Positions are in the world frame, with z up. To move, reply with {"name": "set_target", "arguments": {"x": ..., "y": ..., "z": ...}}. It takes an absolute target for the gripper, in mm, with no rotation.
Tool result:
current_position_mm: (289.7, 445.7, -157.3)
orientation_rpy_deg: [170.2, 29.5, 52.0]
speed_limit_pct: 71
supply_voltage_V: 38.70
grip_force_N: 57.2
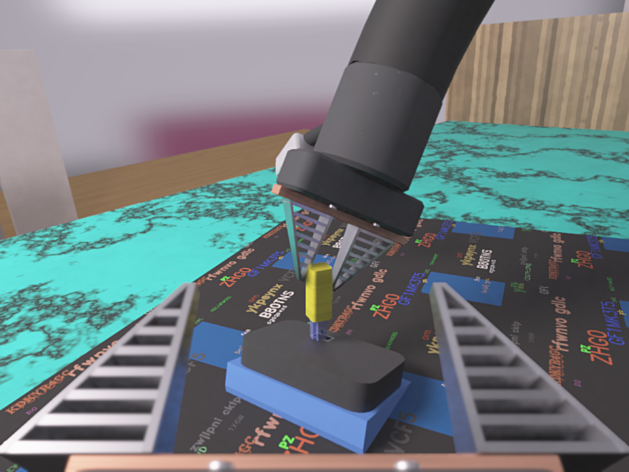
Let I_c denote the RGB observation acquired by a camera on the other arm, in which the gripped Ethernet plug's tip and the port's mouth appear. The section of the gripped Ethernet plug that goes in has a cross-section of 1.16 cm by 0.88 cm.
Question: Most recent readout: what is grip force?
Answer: 57.2 N

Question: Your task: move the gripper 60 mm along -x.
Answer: {"name": "set_target", "arguments": {"x": 229.7, "y": 445.7, "z": -157.3}}
